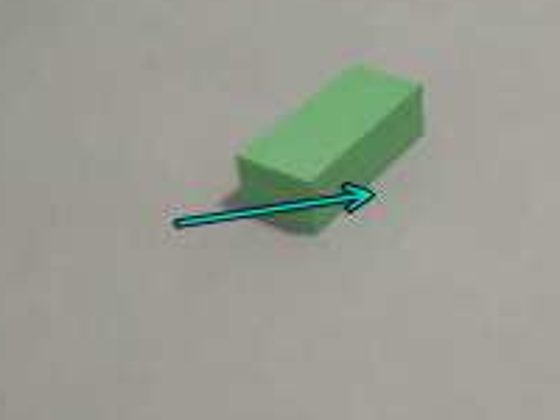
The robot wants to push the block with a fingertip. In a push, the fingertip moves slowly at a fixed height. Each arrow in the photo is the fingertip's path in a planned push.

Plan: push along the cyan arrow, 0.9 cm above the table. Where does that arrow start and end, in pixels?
From [178, 223] to [369, 194]

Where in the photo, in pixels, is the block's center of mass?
[336, 143]

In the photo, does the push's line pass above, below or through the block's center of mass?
Below it

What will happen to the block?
It slides, and turns counterclockwise by about 35° (seen from above).
